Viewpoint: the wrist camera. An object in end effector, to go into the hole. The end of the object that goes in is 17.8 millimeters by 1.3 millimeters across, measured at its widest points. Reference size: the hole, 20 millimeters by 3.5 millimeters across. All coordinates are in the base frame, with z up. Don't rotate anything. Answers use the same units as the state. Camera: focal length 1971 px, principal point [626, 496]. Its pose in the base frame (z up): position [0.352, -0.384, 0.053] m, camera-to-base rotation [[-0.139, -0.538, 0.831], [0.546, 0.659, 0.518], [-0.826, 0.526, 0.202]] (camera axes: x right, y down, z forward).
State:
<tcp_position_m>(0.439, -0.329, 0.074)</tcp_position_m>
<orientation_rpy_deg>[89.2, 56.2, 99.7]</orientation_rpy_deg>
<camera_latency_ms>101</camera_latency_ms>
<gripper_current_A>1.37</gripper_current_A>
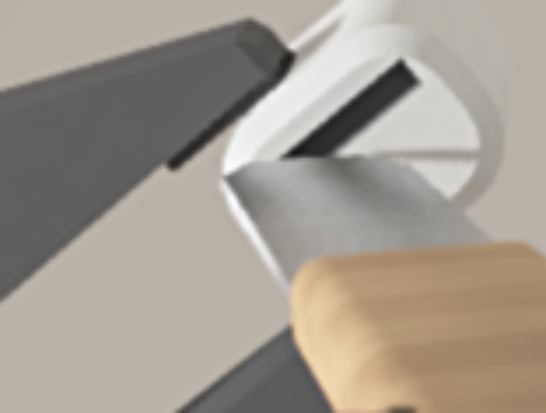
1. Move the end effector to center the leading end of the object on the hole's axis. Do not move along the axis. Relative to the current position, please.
(0.000, 0.000, -0.003)
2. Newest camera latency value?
101 ms
